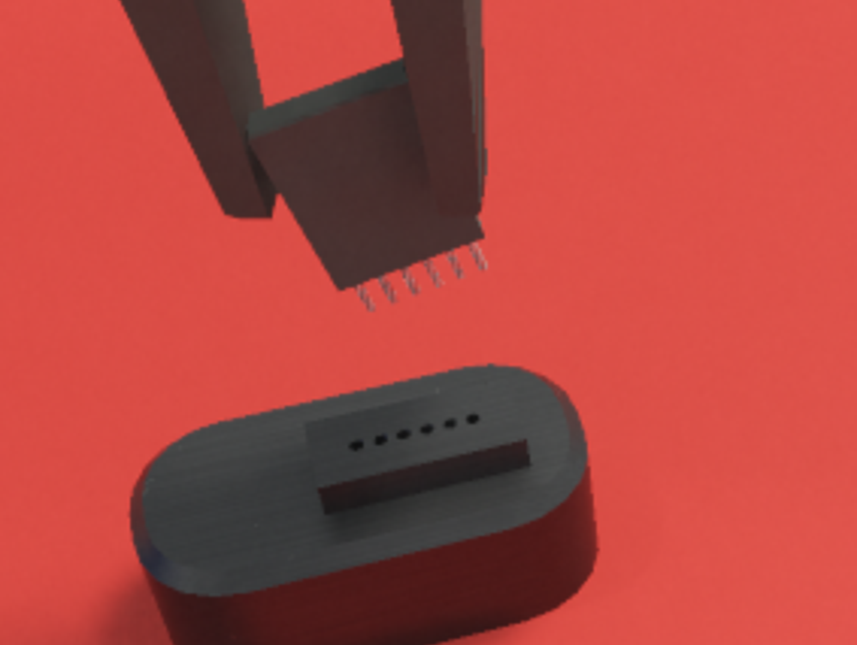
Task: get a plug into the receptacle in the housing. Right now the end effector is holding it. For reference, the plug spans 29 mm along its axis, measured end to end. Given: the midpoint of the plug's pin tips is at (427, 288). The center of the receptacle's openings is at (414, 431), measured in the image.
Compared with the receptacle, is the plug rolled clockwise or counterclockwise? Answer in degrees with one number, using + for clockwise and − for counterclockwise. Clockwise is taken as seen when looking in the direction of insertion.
1
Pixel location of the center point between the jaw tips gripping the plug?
(359, 203)
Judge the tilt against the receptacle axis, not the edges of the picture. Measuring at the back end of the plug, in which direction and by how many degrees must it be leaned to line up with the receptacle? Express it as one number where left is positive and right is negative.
-12°
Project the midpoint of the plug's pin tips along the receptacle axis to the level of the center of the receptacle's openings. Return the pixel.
(443, 369)
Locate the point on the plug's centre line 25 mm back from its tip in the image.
(341, 126)
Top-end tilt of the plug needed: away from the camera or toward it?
The top end needs tilting 6° away from the camera.
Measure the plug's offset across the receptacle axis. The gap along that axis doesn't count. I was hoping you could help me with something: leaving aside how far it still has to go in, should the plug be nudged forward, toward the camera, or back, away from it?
forward
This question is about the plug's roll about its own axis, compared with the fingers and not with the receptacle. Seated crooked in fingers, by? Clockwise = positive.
-17°
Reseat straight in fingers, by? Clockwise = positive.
+17°
